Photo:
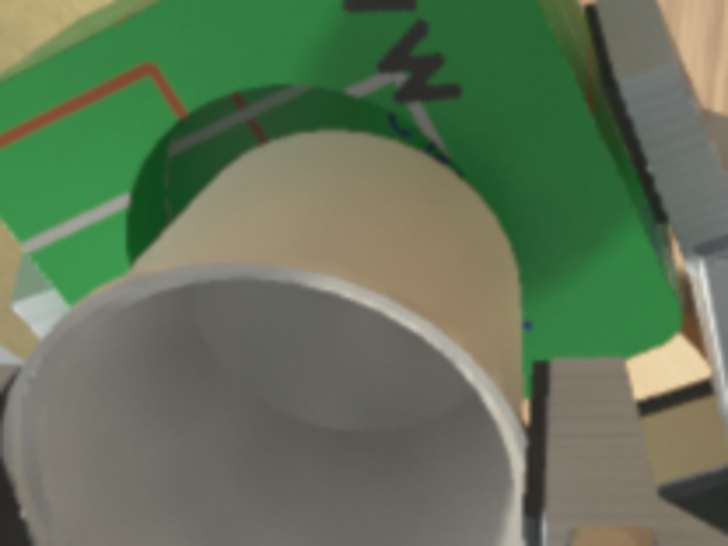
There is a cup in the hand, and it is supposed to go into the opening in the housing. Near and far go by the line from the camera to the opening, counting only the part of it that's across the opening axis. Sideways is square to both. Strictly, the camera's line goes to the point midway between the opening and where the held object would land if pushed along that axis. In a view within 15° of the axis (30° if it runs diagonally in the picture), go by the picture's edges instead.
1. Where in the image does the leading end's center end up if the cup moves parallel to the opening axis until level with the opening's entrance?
(358, 276)
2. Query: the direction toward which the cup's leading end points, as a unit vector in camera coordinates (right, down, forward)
[-0.01, -0.54, 0.84]
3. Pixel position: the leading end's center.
(352, 294)
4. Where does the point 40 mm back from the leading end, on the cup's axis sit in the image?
(284, 478)
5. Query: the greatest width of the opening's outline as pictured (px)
380 px
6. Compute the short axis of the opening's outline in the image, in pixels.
323 px
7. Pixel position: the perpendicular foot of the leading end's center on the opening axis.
(305, 283)
